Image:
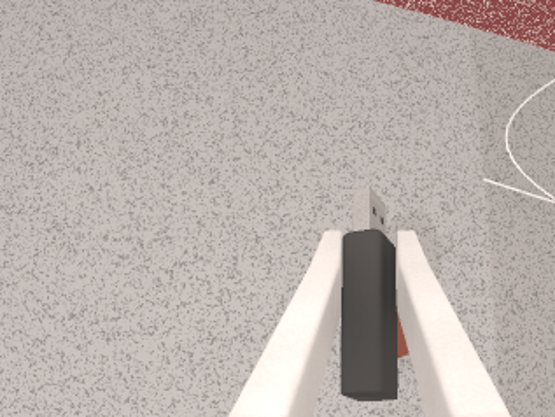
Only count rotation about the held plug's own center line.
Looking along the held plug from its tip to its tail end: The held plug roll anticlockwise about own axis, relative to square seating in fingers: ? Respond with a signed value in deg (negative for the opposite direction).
-21
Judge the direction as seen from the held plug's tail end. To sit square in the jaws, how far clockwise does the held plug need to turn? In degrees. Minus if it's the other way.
21
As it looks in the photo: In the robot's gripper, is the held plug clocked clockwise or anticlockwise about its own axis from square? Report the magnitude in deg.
Anticlockwise, 21 degrees
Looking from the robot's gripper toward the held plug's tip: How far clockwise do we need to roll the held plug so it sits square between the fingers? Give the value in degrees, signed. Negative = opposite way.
21
